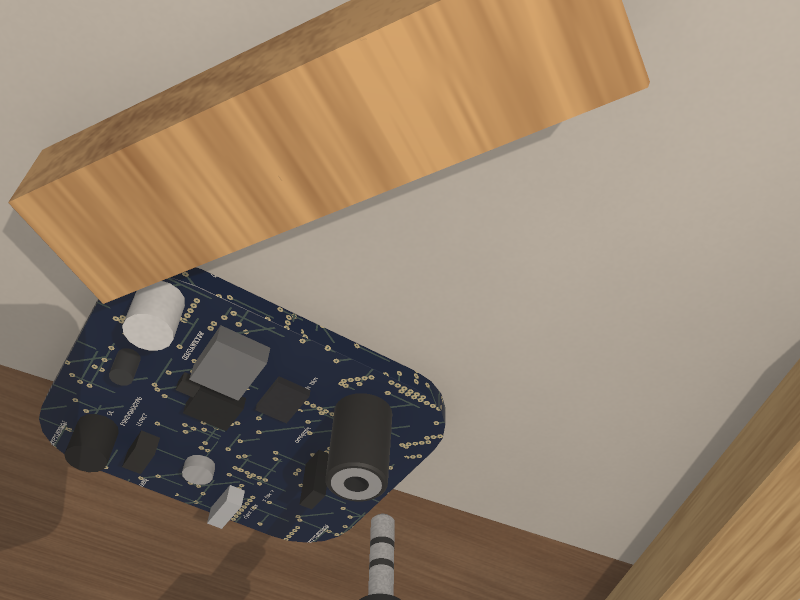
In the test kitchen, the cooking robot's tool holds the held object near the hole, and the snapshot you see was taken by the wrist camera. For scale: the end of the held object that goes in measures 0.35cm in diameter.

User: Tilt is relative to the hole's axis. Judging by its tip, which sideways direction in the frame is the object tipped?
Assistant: Left

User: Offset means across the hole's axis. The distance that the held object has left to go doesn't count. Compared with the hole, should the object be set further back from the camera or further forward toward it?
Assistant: Further back

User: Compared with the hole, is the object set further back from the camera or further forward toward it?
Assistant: Further forward

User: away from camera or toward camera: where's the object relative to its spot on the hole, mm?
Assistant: toward camera, 4.5 mm

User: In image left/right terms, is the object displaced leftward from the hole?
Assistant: No
